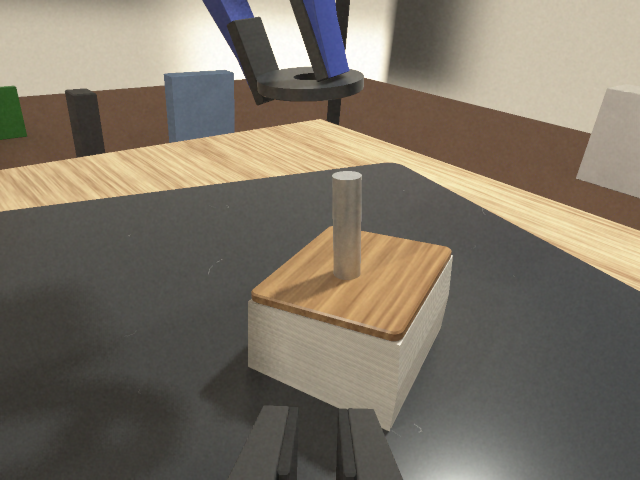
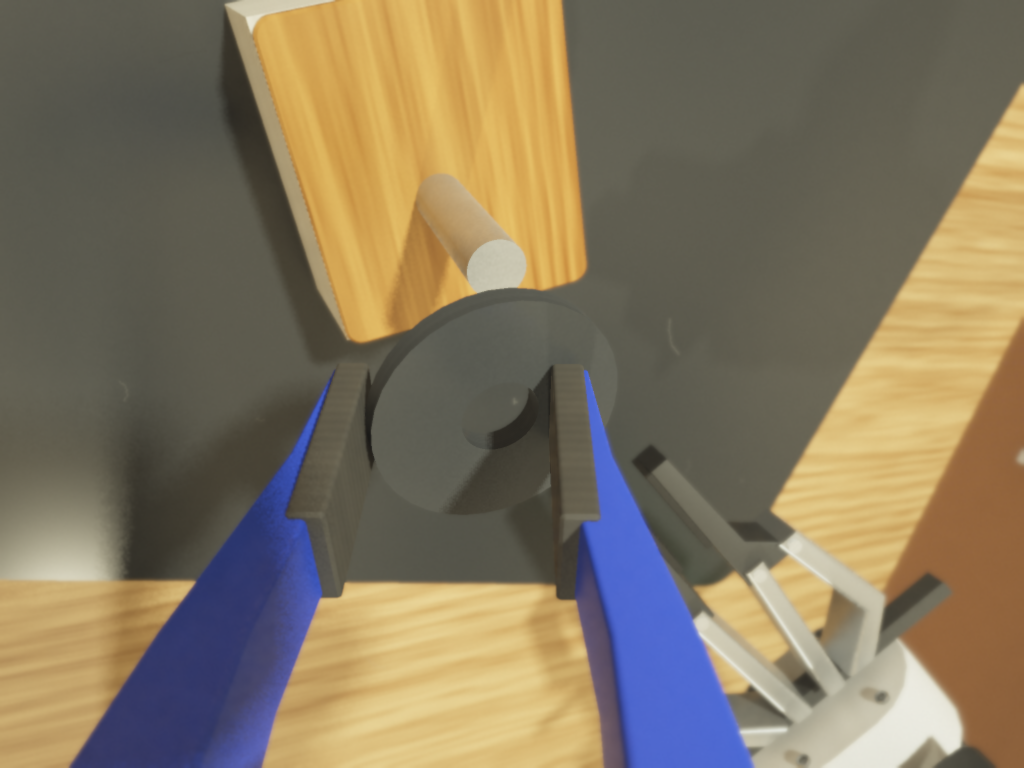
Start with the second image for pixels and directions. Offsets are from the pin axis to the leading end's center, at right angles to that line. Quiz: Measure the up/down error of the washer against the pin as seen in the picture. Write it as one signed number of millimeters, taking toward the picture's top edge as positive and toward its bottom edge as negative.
-7.2 mm

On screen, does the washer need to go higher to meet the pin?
Yes

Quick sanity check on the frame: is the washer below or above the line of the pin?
Below

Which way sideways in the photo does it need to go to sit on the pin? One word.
right

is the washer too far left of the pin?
yes

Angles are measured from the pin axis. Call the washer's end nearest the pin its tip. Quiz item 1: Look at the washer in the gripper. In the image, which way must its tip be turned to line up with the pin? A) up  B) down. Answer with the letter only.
B

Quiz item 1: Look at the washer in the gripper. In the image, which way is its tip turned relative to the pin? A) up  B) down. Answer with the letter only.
A

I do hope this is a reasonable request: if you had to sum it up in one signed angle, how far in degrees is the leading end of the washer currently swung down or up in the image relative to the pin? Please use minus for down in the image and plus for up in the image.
+4°

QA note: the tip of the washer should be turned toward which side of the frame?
Right

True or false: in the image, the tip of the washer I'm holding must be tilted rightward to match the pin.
True
